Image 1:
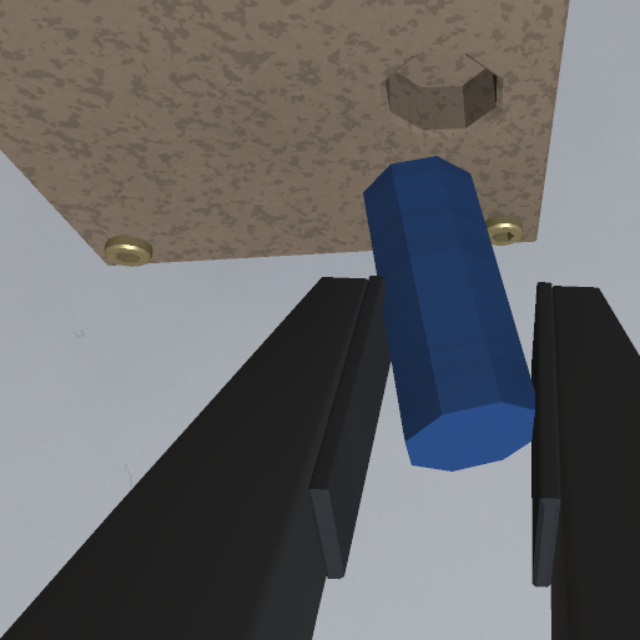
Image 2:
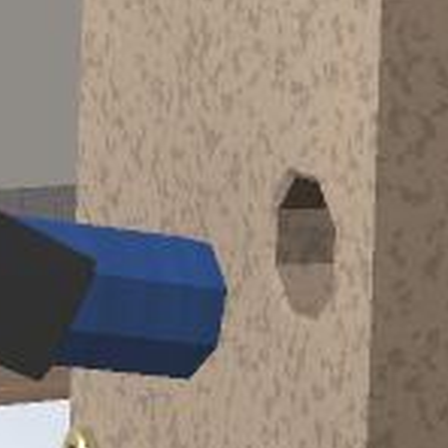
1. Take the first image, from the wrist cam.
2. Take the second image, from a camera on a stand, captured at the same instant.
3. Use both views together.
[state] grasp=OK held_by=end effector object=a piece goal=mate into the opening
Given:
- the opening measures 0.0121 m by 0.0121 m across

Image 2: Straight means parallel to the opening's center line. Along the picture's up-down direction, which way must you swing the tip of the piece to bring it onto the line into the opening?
Upward

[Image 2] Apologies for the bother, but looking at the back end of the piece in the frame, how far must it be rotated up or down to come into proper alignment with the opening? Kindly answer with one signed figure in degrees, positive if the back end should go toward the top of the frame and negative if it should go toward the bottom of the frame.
-7.8°

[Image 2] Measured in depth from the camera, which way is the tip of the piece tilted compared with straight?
Away from the camera

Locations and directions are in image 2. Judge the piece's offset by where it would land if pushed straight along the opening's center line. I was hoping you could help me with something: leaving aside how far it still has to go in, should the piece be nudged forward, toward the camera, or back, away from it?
forward

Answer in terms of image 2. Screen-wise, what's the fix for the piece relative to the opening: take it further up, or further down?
Take it further up on the screen.

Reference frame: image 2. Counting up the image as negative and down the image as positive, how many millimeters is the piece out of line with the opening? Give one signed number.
+4.7 mm
